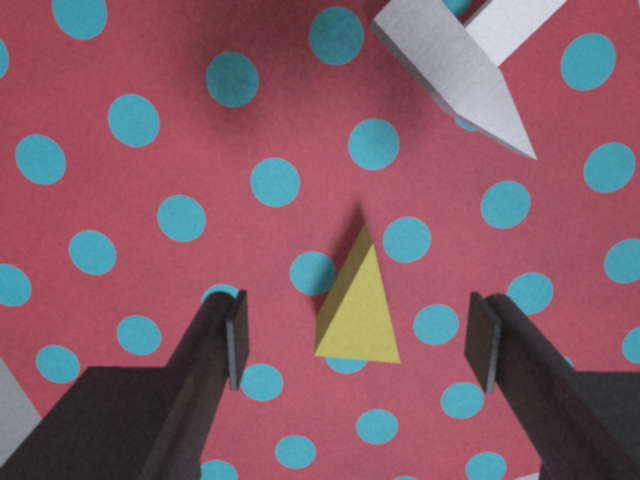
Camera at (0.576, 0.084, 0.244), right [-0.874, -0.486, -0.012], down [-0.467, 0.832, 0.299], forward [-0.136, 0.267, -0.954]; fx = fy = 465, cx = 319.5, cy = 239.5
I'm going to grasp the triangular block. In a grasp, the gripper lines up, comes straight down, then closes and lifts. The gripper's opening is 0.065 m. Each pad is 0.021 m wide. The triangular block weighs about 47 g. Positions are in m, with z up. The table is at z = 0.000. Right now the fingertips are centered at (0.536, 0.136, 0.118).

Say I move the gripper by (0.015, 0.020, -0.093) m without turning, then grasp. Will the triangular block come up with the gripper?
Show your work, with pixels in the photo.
Open fingertips: (233, 252) and (363, 253)
Their height above the table: 0.025 m
Way in: a finger hits the triangular block at (367, 253).
Answer: No.
